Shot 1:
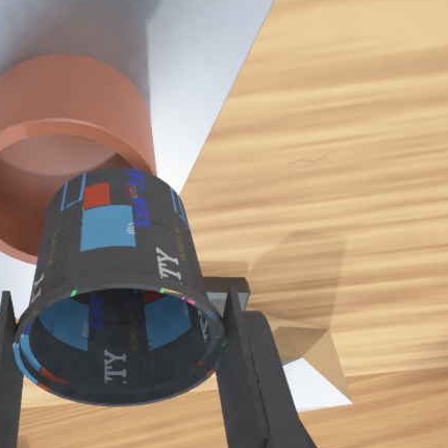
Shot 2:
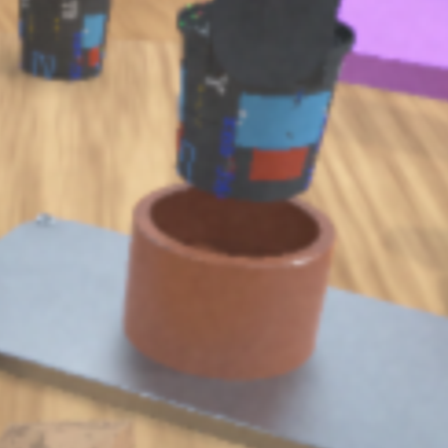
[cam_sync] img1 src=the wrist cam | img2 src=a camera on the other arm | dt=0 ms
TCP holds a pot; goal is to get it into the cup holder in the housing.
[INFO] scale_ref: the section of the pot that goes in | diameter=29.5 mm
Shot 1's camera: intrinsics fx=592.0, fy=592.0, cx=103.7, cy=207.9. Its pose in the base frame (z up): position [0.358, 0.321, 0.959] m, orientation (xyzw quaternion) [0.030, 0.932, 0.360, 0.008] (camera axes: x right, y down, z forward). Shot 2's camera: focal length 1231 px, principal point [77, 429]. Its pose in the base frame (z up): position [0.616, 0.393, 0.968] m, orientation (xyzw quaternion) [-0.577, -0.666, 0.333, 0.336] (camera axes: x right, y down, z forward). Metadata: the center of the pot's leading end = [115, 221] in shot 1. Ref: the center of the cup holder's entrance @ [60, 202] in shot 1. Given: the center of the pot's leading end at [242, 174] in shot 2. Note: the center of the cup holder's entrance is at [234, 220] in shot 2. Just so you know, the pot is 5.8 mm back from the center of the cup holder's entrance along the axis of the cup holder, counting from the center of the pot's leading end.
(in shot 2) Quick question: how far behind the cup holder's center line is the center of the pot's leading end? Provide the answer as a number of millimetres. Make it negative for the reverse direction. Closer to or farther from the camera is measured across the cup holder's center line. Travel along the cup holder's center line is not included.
+11.9
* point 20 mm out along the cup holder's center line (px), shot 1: [55, 271]
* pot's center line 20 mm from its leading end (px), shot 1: [118, 296]
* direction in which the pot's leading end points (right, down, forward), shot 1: [-0.01, -0.68, 0.73]
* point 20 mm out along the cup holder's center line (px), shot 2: [247, 128]
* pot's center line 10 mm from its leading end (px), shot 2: [249, 129]
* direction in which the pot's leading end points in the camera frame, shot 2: [-0.07, 0.83, 0.55]
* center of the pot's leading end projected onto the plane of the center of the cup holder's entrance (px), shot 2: [239, 198]
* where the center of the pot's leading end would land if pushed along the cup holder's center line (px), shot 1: [114, 203]
